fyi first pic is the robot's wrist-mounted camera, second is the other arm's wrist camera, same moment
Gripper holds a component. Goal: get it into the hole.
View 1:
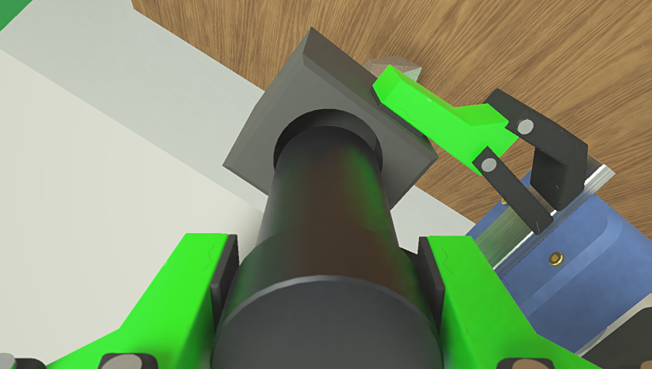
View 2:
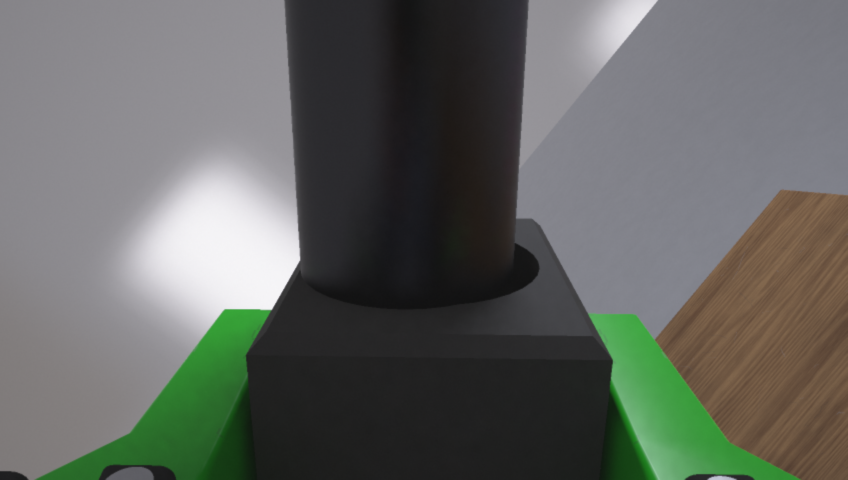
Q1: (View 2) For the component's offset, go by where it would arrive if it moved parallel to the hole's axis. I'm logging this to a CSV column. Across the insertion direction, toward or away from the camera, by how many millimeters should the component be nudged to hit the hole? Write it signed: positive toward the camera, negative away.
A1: -2
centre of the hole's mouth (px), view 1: x=328, y=162
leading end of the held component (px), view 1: x=327, y=175
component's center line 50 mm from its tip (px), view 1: x=327, y=275
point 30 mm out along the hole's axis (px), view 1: x=327, y=209
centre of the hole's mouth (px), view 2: x=430, y=260
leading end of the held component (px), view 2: x=407, y=264
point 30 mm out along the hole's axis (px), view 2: x=433, y=47
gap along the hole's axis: 0 mm
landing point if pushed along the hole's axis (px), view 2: x=407, y=265
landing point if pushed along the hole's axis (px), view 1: x=327, y=175
